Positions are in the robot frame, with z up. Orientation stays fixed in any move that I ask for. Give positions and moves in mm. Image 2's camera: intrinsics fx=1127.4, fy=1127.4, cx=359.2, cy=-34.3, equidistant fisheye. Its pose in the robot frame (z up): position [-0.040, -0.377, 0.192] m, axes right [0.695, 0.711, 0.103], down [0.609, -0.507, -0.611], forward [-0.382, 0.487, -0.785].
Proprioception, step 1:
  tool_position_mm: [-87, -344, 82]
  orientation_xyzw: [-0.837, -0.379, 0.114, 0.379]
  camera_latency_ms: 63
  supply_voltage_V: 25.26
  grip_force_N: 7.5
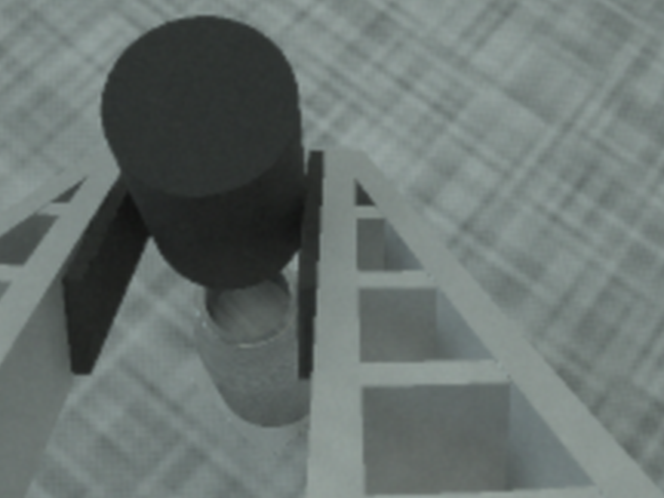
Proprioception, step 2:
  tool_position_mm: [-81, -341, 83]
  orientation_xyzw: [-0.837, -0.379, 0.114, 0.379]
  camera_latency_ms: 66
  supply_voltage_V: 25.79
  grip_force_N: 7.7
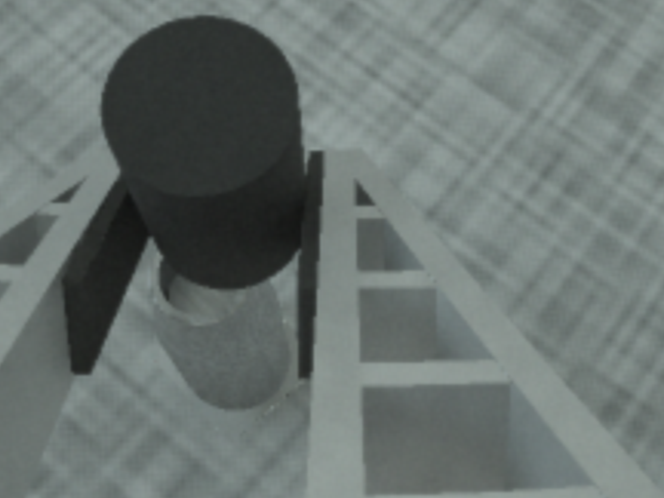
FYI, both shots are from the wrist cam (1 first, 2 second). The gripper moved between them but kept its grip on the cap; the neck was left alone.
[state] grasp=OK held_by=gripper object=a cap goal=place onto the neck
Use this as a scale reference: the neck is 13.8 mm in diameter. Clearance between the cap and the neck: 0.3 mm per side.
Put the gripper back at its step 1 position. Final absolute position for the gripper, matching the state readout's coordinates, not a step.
[-87, -344, 82]

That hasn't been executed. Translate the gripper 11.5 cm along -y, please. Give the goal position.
[-81, -456, 83]

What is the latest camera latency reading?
66 ms
